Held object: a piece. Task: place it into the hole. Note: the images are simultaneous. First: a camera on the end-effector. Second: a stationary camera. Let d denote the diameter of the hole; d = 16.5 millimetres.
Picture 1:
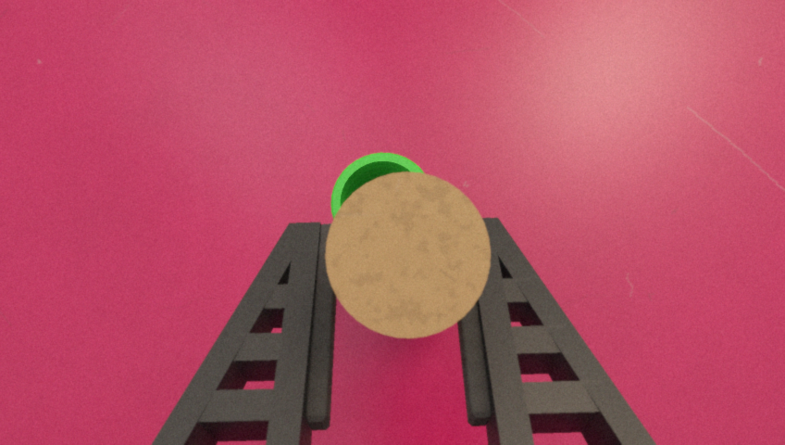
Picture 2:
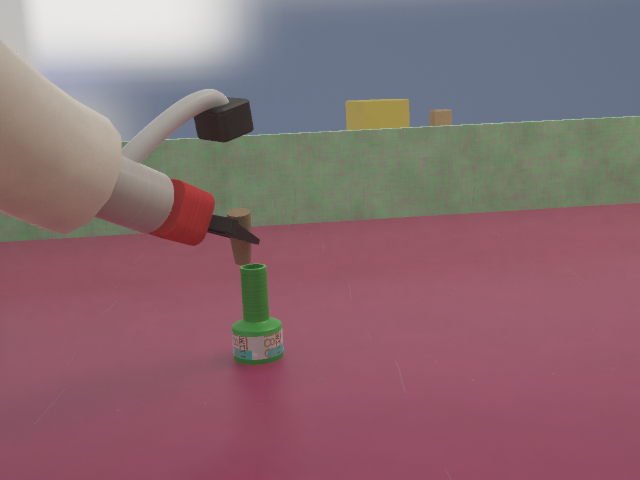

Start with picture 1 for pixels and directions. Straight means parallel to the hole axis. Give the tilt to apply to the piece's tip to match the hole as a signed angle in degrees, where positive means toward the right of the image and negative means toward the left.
+9°

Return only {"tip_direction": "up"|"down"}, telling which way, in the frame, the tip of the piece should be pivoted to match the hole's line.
{"tip_direction": "down"}

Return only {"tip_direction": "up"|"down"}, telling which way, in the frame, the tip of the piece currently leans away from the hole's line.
{"tip_direction": "up"}

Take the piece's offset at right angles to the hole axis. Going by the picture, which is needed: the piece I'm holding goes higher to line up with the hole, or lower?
higher

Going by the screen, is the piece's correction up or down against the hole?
The correction is up on the screen.
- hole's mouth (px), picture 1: (381, 200)
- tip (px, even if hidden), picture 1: (384, 252)
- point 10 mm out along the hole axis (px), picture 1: (375, 185)
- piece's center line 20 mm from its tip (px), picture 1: (393, 253)
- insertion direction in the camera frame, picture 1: [0.09, 0.23, 0.97]
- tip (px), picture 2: (243, 261)
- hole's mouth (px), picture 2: (253, 266)
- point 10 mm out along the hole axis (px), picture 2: (252, 253)
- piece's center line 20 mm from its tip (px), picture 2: (240, 237)
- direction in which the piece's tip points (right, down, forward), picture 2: [0.04, 0.91, 0.42]
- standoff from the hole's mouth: 6.2 mm
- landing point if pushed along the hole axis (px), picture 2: (243, 269)
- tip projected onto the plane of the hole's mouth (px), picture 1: (388, 257)
